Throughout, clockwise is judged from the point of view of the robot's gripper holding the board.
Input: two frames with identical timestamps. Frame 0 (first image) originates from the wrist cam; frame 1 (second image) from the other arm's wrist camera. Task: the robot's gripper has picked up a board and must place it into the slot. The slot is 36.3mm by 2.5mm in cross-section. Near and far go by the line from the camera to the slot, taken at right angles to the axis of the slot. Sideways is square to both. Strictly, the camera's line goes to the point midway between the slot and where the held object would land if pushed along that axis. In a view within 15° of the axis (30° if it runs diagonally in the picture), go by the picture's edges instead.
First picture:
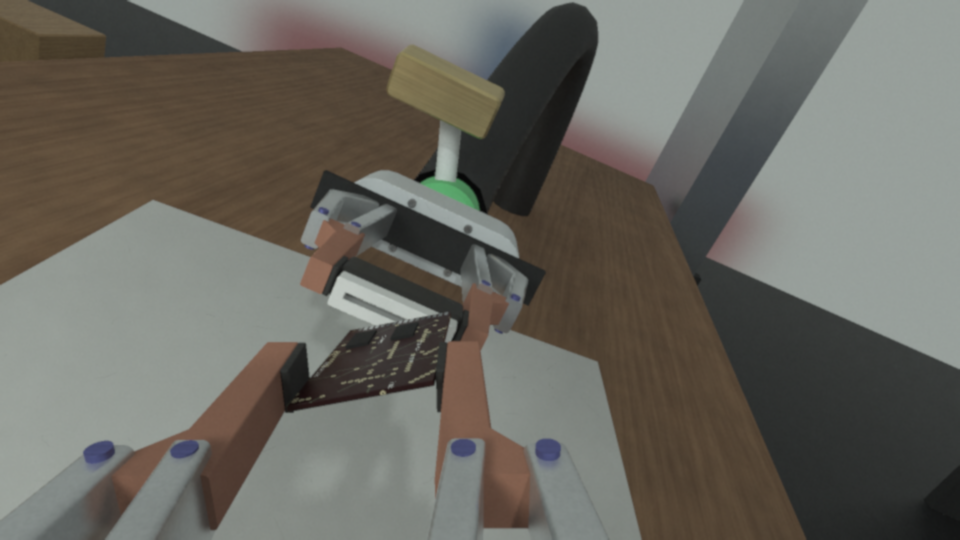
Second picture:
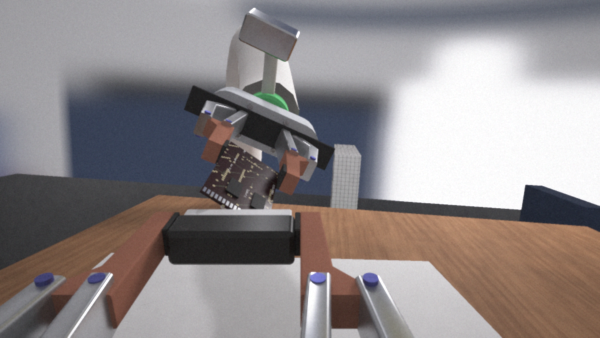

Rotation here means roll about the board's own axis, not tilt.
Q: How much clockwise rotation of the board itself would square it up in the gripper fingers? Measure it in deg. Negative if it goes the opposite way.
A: 11
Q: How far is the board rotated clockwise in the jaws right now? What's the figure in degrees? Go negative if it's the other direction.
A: -11
